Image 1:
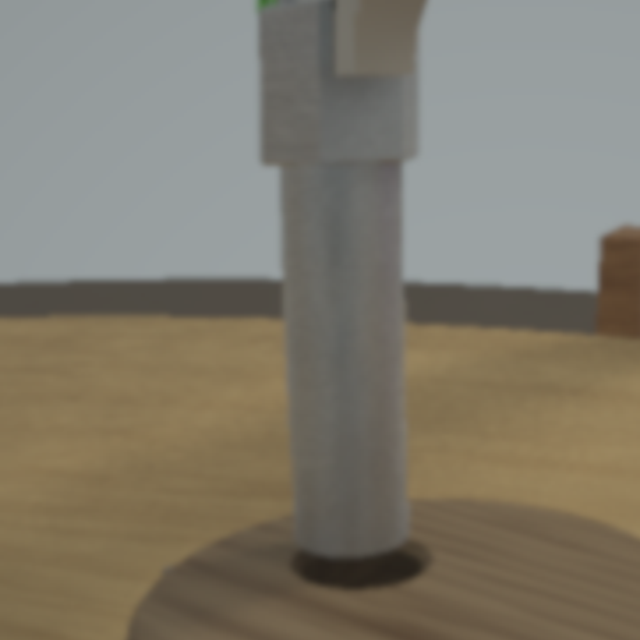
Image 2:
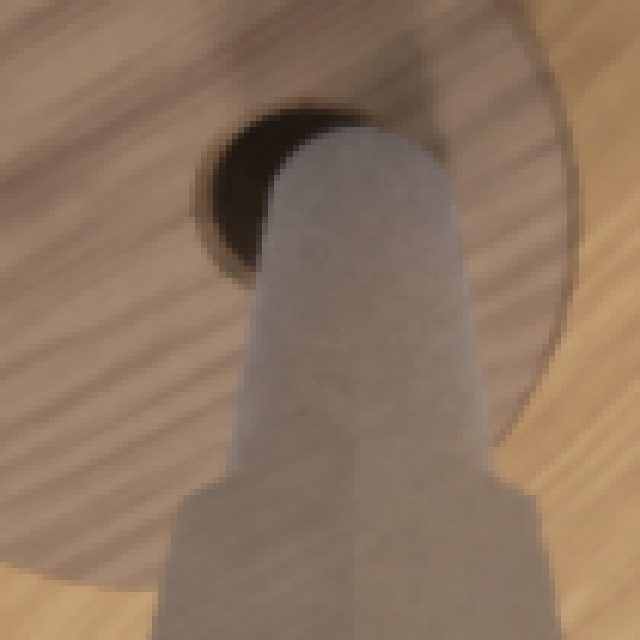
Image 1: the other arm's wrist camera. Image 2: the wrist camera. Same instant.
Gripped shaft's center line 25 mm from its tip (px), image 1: (347, 417)
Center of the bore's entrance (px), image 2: (306, 204)
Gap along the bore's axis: 2.8 mm
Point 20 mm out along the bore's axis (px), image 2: (299, 269)
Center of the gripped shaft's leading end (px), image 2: (362, 214)
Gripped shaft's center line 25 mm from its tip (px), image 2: (361, 300)
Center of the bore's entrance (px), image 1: (361, 560)
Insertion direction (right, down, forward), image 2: [0.00, -0.37, 0.93]
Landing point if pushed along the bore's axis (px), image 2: (362, 206)
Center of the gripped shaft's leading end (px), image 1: (352, 535)
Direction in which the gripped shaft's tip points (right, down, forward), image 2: [0.00, -0.37, 0.93]
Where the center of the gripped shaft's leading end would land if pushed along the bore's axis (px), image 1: (352, 548)
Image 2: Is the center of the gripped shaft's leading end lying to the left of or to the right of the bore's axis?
Right
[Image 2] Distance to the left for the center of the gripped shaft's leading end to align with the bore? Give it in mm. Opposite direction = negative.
7.0
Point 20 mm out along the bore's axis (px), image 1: (357, 465)
